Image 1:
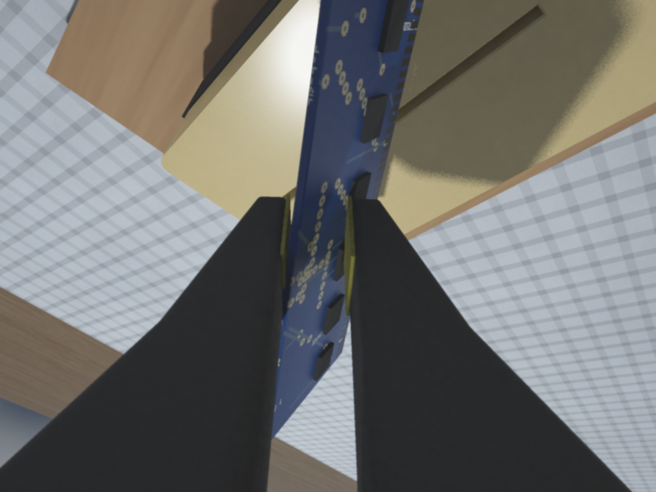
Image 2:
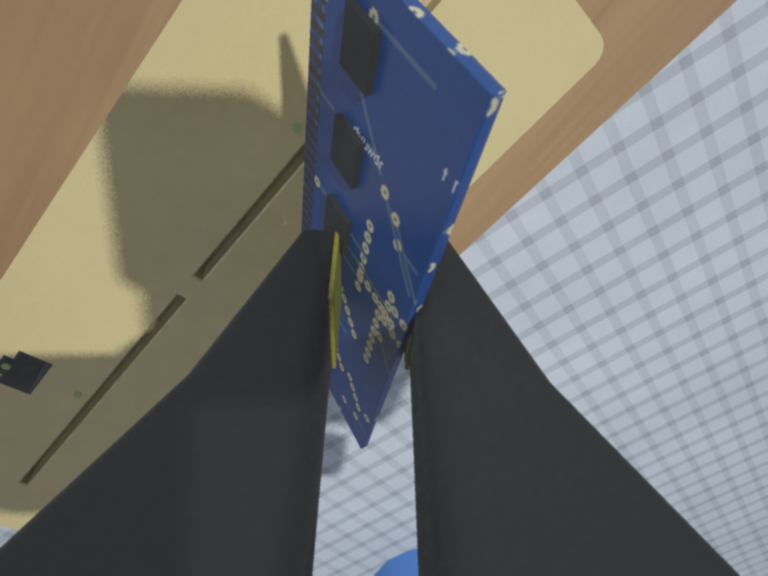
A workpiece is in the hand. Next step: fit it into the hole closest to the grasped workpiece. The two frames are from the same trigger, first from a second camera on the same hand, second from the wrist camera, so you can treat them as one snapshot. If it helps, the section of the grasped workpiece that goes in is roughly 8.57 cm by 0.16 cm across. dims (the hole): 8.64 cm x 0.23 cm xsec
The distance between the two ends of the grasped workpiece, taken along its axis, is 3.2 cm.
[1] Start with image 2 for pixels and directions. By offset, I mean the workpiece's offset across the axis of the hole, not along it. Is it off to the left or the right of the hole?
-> left
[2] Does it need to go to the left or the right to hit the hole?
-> right
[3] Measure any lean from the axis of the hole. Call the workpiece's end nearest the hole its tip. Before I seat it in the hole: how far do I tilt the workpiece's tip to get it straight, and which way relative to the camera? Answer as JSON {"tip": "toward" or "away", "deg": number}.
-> {"tip": "away", "deg": 22}
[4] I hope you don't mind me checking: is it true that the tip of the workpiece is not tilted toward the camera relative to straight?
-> No
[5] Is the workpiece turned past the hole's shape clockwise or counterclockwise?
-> counterclockwise
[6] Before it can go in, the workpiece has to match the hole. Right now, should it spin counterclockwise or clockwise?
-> clockwise
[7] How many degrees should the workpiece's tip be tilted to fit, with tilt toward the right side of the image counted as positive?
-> 22°
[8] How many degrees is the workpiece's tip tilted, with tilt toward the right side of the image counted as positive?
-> -22°
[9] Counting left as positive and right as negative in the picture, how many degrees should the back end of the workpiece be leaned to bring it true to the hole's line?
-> 22°
